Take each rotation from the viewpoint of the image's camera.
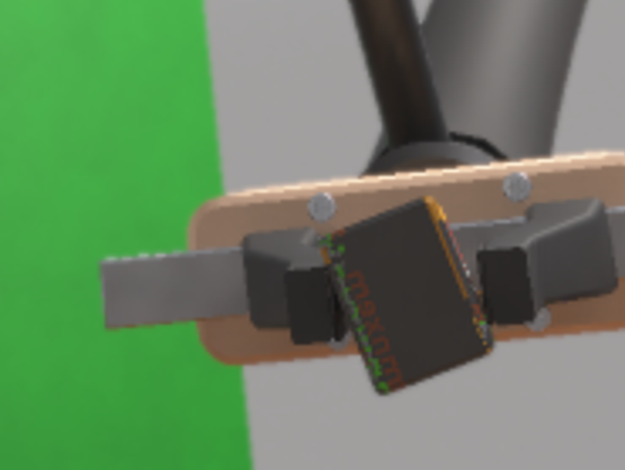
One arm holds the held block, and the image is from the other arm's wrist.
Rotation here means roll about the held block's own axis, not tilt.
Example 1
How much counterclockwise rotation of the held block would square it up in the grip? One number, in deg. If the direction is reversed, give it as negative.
-15
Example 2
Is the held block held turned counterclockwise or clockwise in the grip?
Counterclockwise
